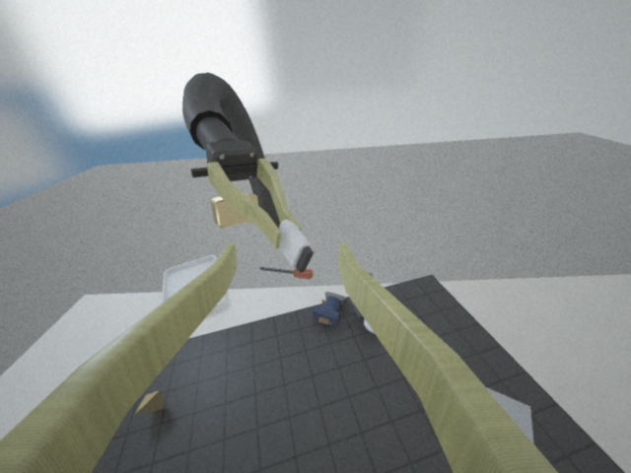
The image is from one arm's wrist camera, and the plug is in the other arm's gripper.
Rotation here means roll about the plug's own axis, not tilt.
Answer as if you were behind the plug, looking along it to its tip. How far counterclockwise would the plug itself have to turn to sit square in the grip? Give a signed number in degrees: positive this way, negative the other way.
-13
